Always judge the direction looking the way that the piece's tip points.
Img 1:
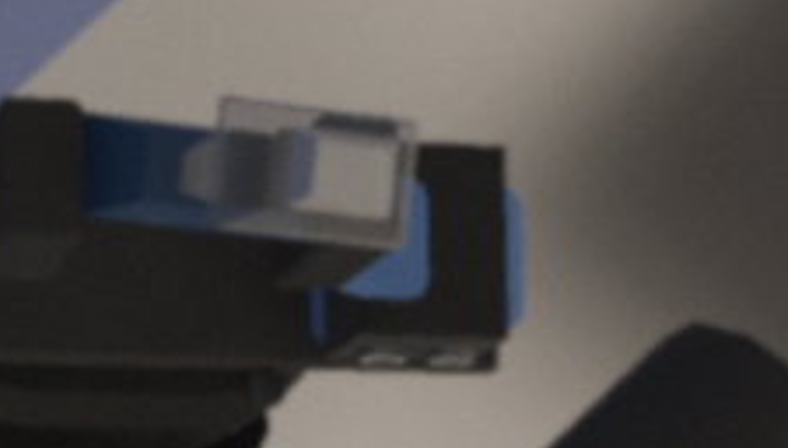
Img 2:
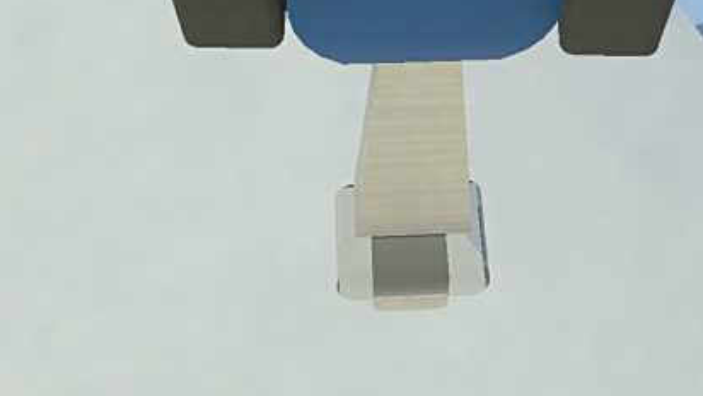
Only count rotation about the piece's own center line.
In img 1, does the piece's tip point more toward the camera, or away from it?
Toward
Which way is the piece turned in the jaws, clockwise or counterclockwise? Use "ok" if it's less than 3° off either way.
Counterclockwise
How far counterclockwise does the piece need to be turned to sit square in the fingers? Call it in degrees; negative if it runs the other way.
-4
